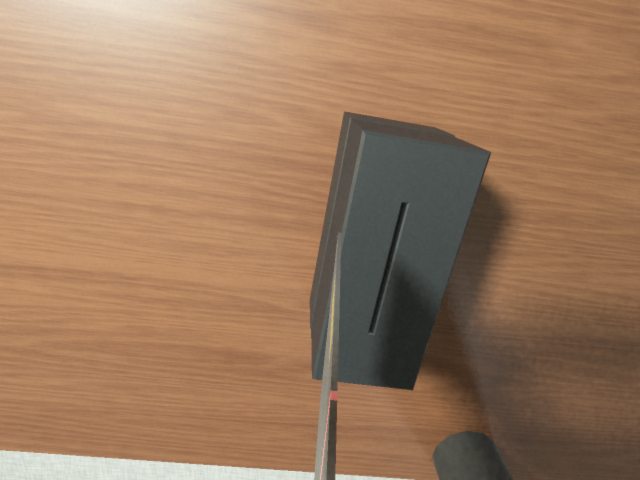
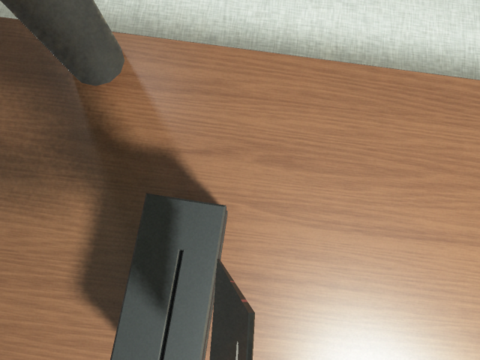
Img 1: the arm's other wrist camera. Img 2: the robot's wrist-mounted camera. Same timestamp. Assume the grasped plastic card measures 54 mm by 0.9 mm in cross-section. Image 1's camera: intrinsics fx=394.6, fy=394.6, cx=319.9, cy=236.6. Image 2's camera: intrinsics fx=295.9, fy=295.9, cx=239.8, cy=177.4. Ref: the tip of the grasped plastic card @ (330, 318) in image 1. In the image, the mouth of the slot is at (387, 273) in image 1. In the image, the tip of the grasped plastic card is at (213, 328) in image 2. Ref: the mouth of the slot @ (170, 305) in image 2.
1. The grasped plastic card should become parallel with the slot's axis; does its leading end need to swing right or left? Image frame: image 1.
Left
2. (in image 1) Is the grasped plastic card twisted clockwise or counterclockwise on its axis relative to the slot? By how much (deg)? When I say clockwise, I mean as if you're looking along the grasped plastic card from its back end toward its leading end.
5° counterclockwise
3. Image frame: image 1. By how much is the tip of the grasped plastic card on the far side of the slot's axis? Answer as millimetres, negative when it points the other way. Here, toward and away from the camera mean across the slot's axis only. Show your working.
Image 1: leading end at (330, 318), slot at (387, 273)
Image 2: leading end at (213, 328), slot at (170, 305)
Let g be the gap along the axis, d the offset away from image 1's camera, and s the offset to the right in image 1
s ≈ -21.7 mm
In image 1 it looks 6.3 mm out along the axis: 0.49 g + 0.86 d + 0.13 s = 6.3
In image 2 it looks -4.6 mm out along the axis: 0.27 g - 0.52 d + 0.81 s = -4.6
Solving: g = 32.7 mm, d = -8.0 mm
So: -8.0
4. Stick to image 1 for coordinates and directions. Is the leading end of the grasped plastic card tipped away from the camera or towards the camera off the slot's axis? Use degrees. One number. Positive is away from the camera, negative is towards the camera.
2
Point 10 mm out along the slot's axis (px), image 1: (392, 286)
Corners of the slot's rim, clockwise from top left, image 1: (402, 205), (407, 206), (373, 332), (369, 331)
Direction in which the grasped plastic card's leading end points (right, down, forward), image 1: [0.06, -0.36, 0.93]
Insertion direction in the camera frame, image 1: [-0.03, -0.38, 0.92]
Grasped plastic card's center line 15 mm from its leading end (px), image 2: (214, 341)
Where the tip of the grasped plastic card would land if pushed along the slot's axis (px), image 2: (216, 309)
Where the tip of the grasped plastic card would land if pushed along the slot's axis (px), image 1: (325, 267)
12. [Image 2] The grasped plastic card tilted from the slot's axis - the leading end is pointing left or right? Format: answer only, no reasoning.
Left
